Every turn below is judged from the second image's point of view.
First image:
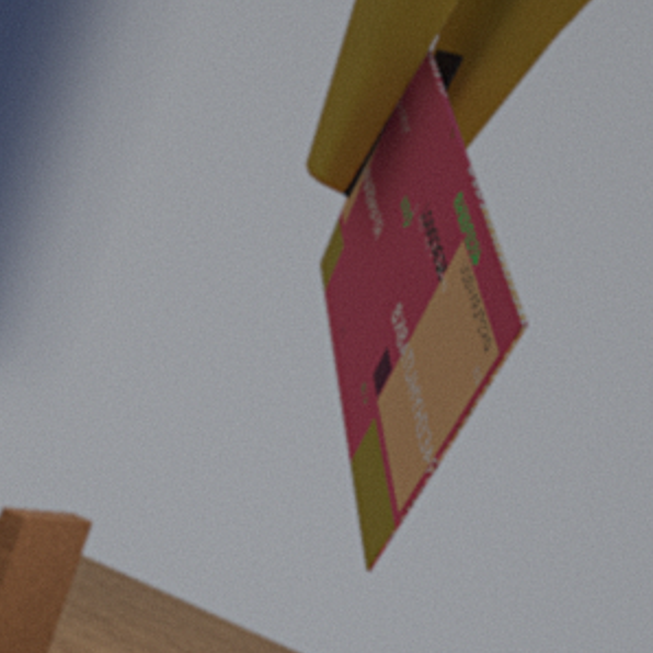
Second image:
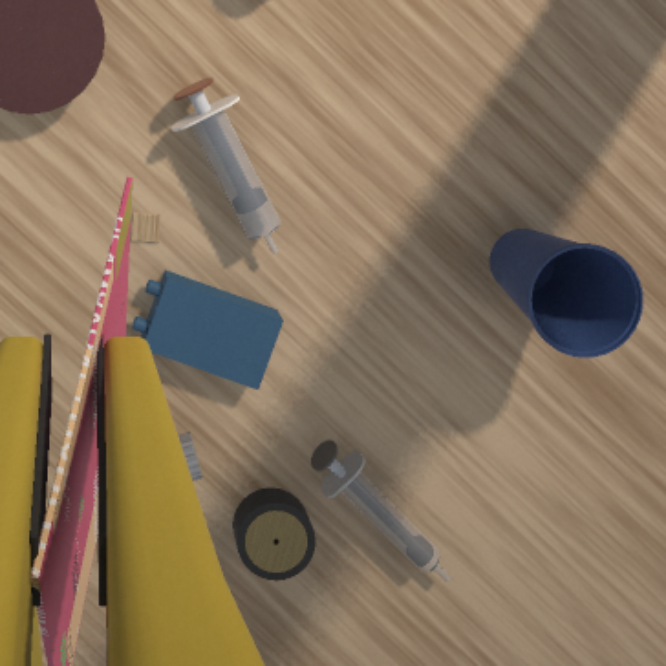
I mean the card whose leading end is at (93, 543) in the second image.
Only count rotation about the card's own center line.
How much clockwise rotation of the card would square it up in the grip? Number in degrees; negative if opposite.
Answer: -13.0
